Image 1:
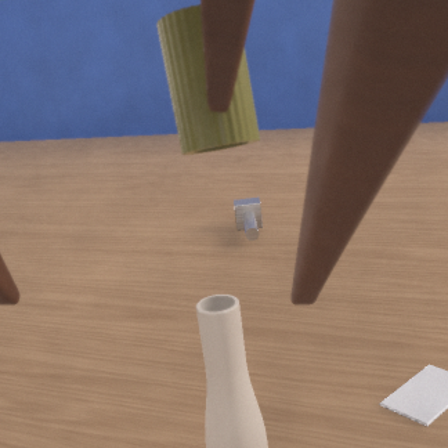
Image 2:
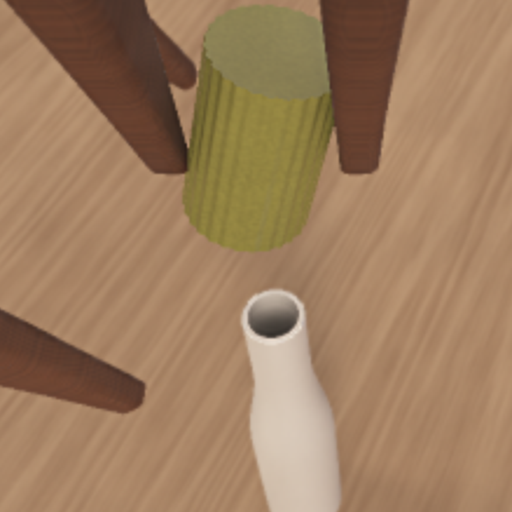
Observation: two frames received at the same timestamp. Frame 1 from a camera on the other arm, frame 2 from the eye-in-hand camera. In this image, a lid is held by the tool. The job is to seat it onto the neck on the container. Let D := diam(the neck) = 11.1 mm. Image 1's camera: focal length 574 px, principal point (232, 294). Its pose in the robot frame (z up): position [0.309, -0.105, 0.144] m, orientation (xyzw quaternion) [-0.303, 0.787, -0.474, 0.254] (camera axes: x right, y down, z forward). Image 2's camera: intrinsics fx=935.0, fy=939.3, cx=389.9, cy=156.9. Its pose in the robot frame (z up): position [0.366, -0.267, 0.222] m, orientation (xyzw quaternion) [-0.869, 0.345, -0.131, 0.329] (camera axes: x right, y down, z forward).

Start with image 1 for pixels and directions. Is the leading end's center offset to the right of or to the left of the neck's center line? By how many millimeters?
5.7 mm right

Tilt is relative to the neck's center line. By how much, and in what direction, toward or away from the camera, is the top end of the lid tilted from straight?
14° away from the camera

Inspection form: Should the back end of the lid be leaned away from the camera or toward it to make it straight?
The back end should be leaned 14° toward the camera.

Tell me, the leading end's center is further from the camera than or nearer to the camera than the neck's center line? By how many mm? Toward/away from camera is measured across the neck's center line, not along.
0.0 mm

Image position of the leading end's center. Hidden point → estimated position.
(221, 147)

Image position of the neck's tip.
(217, 303)

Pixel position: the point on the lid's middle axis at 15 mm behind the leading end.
(208, 79)

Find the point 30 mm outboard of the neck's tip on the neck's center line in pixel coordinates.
(201, 188)

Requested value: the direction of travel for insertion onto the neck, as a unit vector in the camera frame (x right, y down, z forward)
[0.11, 0.90, 0.42]

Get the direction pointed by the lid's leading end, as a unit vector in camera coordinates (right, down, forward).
[0.18, 0.97, 0.19]

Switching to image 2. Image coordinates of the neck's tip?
(273, 315)

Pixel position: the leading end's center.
(246, 202)

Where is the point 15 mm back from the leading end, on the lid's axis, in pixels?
(262, 126)

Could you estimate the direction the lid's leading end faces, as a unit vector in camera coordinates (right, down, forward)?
[-0.24, 0.69, 0.68]

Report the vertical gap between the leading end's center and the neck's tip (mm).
38.7

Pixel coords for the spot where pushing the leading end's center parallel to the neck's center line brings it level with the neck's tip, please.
(272, 343)

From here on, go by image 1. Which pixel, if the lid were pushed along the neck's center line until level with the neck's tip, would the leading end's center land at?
(239, 300)

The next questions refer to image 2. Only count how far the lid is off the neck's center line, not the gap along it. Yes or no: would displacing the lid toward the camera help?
No

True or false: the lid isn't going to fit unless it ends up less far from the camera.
False
